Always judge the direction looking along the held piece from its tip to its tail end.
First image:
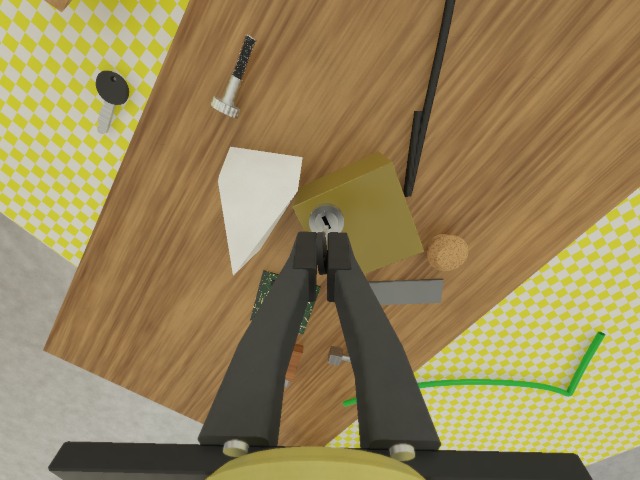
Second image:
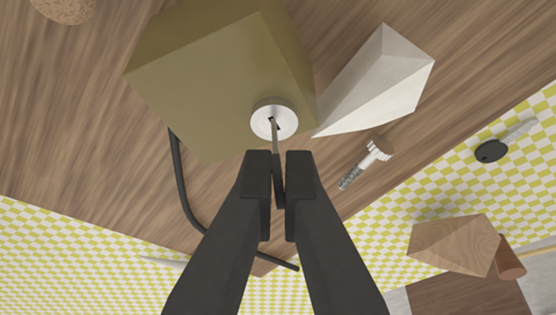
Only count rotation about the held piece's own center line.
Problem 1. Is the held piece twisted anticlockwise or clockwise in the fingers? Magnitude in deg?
Clockwise, 6°
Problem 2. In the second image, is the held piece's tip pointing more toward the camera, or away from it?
Away
